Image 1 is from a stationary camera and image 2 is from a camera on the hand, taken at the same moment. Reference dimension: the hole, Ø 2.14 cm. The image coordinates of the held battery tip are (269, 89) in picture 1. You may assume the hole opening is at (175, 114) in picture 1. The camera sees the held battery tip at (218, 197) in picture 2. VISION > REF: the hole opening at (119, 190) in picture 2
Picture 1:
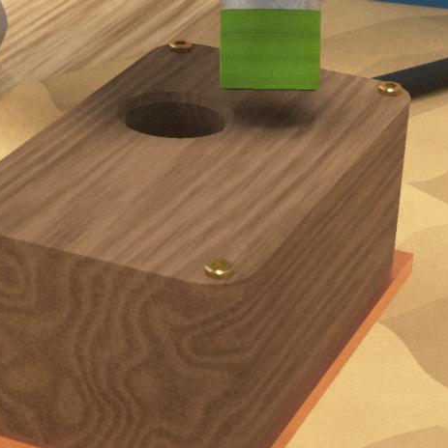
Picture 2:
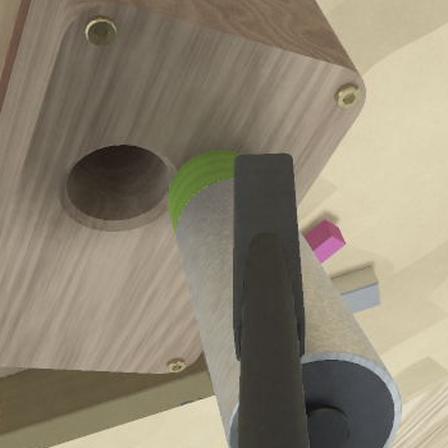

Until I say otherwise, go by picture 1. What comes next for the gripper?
Tilt the held battery's tail end 2° to the right and 22° toward the viewer, pivoting on its leading end. Move the held battery 19 mm to the left and 1 mm toward the viewer. Then guide it straight in.
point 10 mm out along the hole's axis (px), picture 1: (177, 69)
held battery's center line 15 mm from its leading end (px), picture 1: (270, 17)
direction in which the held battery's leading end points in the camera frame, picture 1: [-0.01, 0.99, 0.11]
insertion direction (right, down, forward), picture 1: [-0.06, 0.88, 0.47]
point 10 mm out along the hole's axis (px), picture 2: (125, 225)
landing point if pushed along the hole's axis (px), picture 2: (212, 177)
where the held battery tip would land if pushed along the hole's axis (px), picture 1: (267, 118)
